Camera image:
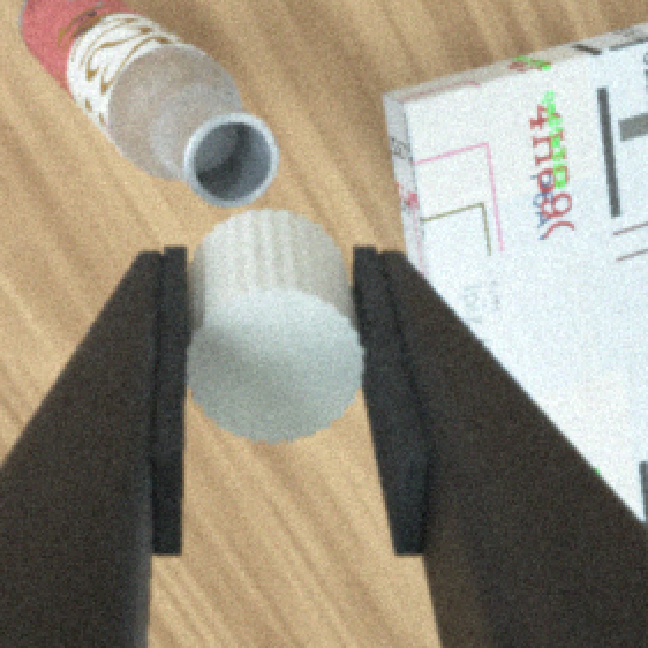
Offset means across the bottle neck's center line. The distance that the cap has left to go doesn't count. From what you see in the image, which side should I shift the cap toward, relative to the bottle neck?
The left
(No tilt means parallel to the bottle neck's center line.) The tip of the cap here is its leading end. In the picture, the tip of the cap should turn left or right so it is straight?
left
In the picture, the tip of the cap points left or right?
right
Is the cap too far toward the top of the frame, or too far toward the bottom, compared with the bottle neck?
Too far toward the bottom
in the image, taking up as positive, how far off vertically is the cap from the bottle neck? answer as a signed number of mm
-11.4 mm
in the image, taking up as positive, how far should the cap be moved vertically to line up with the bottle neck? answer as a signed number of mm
+11.4 mm
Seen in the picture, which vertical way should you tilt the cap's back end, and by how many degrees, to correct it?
Up, 8°
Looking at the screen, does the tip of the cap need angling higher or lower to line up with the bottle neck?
Lower
